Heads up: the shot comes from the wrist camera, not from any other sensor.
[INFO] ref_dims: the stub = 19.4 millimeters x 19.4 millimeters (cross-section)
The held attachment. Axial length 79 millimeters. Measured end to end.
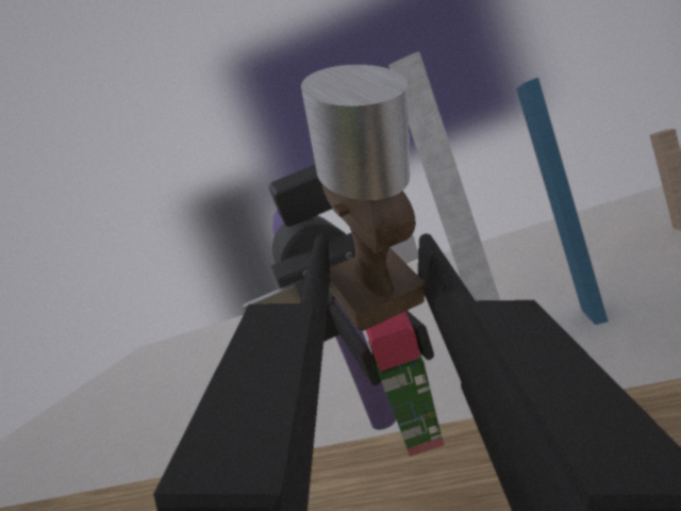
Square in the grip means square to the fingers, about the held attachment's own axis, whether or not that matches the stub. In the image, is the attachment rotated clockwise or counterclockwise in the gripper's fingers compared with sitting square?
counterclockwise

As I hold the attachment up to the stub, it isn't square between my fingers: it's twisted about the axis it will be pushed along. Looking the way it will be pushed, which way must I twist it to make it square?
Clockwise

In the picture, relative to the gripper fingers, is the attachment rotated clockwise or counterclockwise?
It's rotated counterclockwise.

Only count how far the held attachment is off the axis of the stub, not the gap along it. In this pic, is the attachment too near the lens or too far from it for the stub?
Too near

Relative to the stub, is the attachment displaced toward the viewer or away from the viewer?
Toward the viewer

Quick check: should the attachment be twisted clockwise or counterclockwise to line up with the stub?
clockwise

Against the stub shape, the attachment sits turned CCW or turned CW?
CCW

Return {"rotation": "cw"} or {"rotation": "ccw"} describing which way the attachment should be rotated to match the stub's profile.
{"rotation": "cw"}

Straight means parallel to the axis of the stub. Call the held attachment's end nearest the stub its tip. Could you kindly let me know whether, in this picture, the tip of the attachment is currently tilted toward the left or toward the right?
The tip is tilted toward the left.

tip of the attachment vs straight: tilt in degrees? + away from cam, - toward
-2°

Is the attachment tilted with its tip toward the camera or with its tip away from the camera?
It's tilted 2° with its tip toward the camera.
